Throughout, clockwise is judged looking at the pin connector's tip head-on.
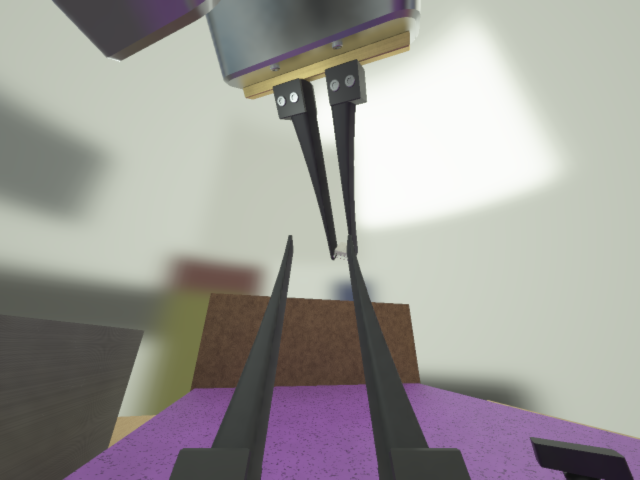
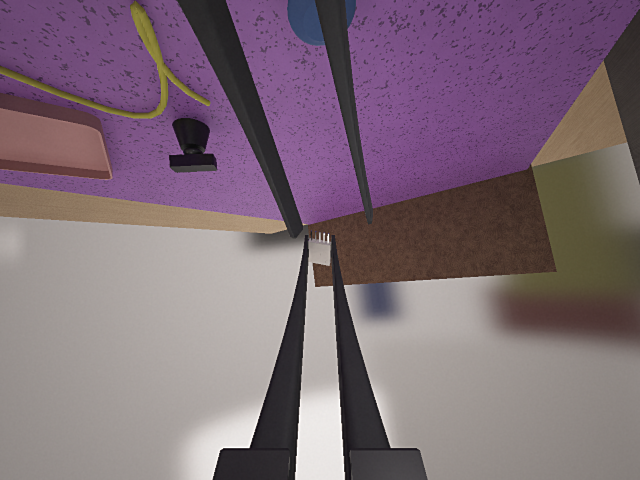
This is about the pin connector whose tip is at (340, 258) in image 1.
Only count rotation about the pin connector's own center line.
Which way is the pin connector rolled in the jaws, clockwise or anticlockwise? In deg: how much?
clockwise, 14°
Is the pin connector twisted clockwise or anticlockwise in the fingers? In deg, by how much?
clockwise, 14°
